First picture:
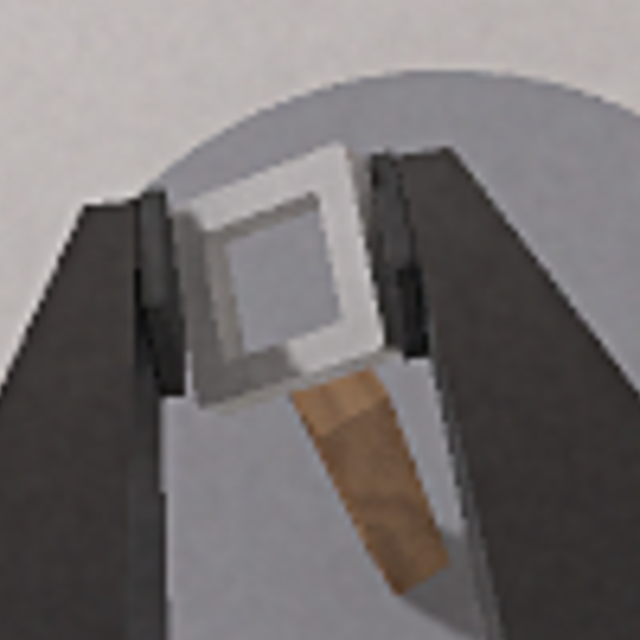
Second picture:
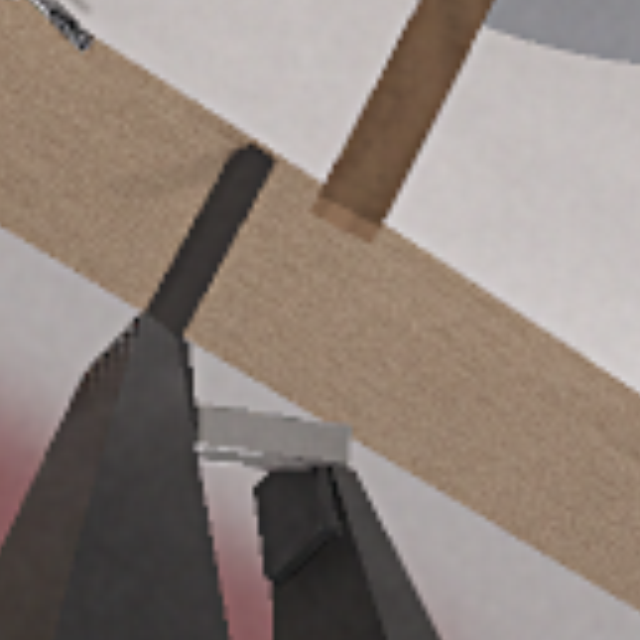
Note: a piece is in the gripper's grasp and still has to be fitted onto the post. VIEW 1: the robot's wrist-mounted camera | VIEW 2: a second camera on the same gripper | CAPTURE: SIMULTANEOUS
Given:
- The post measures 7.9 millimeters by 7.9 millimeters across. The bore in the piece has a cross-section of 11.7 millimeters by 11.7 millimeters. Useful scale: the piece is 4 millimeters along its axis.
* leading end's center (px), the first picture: (294, 285)
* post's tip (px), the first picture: (333, 384)
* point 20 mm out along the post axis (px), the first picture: (298, 303)
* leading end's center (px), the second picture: (239, 420)
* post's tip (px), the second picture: (344, 220)
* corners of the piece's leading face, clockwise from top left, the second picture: (129, 416), (199, 403), (355, 425), (273, 436)
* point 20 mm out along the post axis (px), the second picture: (263, 376)
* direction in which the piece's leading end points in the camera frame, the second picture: [0.09, -0.98, 0.19]
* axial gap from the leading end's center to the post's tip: 25.8 mm
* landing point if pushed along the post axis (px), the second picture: (345, 217)
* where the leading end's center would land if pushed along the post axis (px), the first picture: (340, 392)
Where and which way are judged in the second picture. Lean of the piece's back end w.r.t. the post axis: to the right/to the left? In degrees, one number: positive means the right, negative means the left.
23
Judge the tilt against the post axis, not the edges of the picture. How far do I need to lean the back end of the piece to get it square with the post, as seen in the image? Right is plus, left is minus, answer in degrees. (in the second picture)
-23°
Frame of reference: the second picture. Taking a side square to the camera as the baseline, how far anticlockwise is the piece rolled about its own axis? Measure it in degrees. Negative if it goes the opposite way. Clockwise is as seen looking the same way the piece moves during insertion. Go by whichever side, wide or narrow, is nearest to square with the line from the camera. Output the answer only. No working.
-26
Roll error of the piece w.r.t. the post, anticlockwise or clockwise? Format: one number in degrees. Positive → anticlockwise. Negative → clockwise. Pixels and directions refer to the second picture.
-22
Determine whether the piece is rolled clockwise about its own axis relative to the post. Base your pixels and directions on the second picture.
yes
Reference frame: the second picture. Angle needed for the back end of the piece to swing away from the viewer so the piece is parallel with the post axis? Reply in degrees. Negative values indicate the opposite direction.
-1
